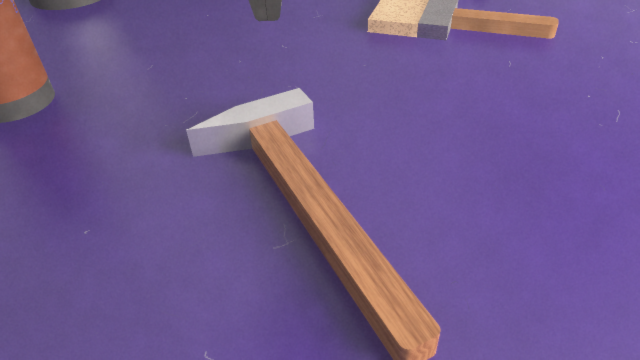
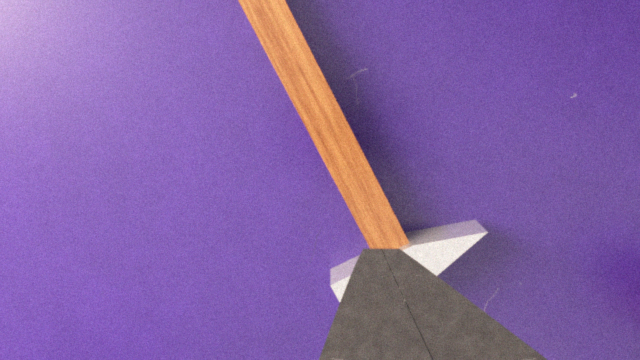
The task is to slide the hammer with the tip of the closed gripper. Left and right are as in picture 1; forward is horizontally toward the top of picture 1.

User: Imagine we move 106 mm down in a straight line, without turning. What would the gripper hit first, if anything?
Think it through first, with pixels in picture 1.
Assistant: Path of the gripper's tip: (268, 19) to (286, 183)
Height above the table: 97 mm to -9 mm
After 82 mm, a finger hits the hammer at (282, 154).
Answer: The hammer
